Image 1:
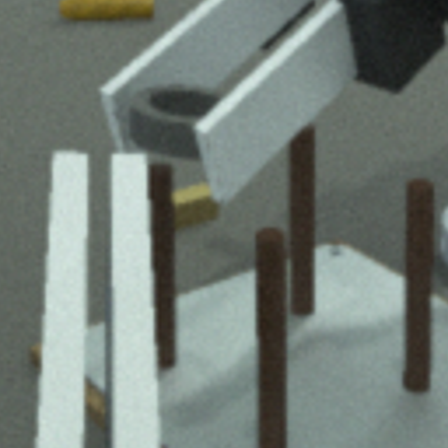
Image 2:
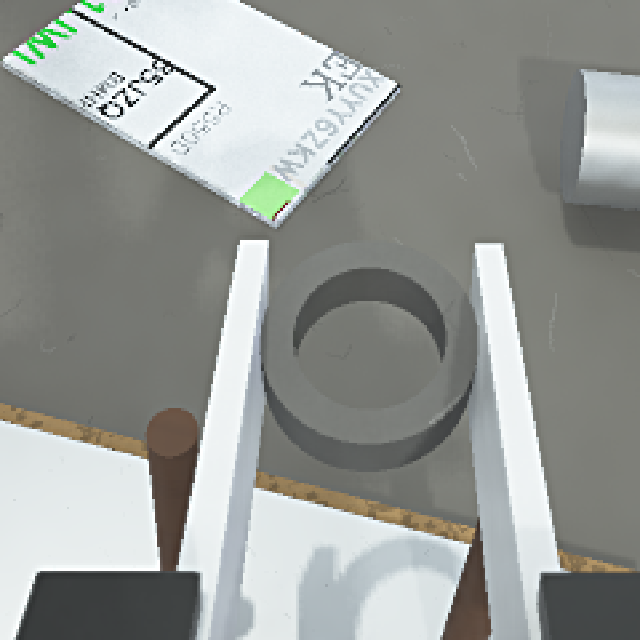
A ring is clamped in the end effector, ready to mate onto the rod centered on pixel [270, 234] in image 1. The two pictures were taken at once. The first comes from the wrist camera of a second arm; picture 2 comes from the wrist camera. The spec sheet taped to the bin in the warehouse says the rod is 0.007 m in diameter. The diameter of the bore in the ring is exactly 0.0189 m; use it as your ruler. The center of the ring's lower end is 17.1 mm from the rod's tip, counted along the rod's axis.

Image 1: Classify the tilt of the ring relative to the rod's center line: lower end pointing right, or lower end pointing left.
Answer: left
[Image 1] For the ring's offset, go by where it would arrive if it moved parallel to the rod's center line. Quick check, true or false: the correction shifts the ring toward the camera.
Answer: True
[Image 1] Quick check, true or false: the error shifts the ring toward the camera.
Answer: False
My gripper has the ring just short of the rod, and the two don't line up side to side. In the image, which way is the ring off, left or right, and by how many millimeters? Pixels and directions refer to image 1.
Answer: Left, 19.8 mm
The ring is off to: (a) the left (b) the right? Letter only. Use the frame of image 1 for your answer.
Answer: a
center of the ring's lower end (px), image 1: (184, 137)
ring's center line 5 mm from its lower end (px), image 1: (186, 117)
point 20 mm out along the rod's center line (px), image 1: (270, 152)
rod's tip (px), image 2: (172, 432)
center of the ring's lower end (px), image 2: (368, 367)
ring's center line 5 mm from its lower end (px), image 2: (369, 349)
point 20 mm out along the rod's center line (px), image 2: (165, 353)
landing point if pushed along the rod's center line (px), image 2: (359, 431)
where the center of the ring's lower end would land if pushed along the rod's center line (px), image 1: (186, 204)
